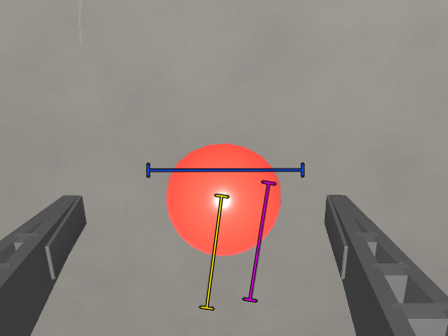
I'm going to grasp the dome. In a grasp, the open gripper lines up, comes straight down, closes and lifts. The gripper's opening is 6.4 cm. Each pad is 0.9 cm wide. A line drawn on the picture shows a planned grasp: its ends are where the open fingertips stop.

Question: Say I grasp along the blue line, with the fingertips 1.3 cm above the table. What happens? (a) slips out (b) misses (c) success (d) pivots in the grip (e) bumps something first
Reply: a
